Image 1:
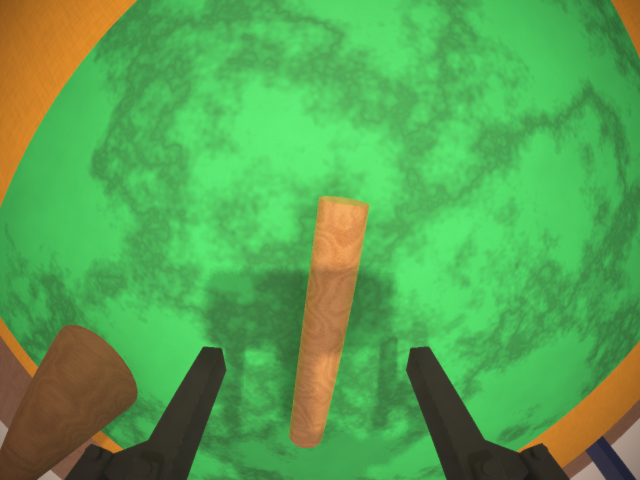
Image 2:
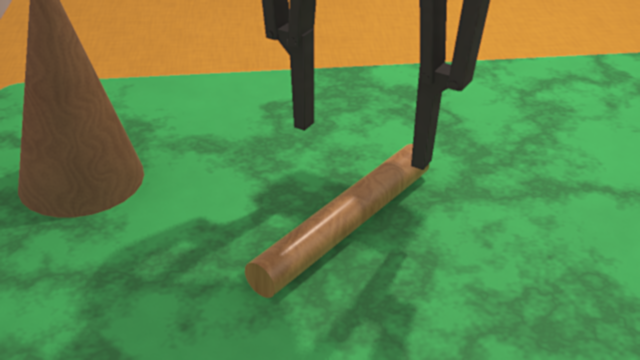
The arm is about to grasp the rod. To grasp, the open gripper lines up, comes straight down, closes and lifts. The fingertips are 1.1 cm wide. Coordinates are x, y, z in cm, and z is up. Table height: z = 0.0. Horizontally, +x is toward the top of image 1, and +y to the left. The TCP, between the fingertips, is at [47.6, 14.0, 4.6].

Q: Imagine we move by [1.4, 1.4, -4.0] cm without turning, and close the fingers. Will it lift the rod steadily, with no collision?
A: Yes
